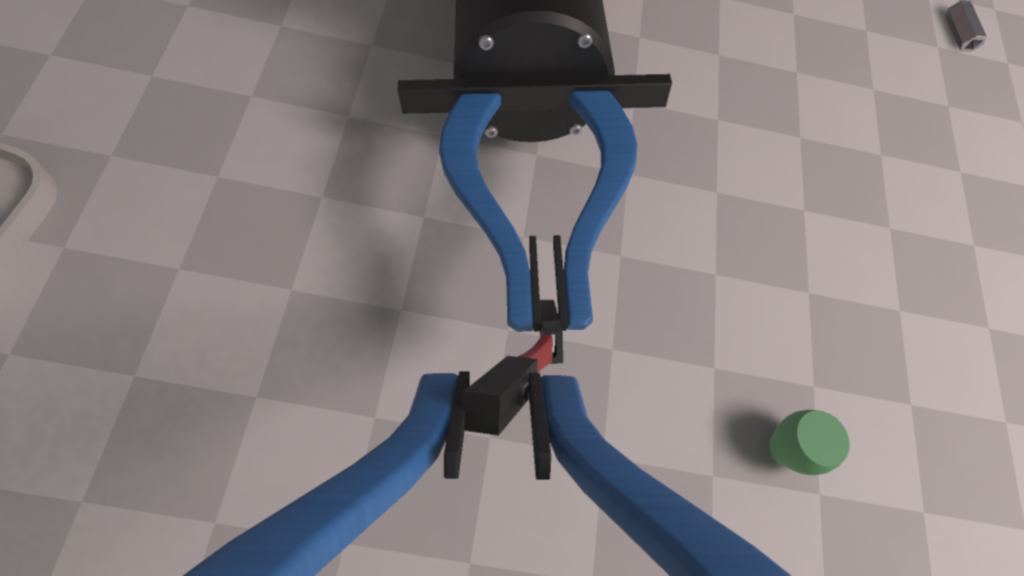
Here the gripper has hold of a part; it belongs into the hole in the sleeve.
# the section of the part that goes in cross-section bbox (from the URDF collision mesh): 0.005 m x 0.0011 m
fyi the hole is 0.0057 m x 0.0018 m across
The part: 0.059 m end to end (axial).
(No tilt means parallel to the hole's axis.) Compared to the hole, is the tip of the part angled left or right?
Right.
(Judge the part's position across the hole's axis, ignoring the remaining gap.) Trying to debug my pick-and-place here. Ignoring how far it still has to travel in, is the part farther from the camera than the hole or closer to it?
Closer
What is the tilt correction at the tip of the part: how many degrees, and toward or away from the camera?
12° toward the camera
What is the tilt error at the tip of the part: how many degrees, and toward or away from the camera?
12° away from the camera
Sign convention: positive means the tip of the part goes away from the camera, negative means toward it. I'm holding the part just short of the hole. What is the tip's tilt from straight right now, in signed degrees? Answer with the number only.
12
